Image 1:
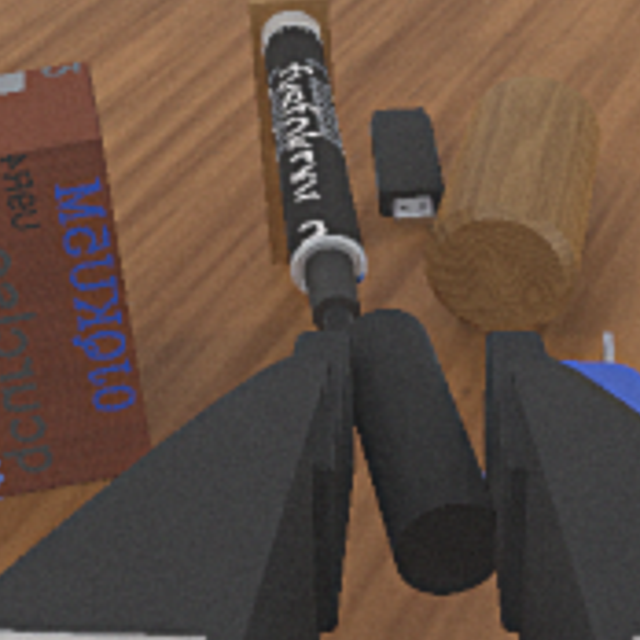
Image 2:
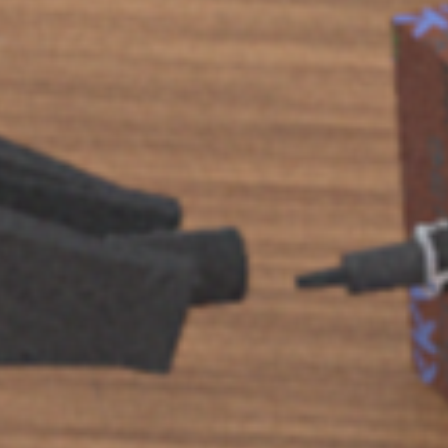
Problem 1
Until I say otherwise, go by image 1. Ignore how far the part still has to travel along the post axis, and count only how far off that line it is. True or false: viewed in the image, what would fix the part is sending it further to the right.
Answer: False
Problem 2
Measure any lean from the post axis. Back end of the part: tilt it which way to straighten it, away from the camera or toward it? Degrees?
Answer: Away from the camera, 5°
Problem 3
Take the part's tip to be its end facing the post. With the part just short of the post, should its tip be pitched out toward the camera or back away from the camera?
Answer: Out toward the camera
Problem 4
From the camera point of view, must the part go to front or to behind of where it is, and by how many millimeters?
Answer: To behind, 5.8 mm
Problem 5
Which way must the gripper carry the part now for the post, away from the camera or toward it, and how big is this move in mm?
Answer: Away from the camera, 5.8 mm.
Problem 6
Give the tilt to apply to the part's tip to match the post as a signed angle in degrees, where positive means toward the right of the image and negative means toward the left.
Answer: +4°
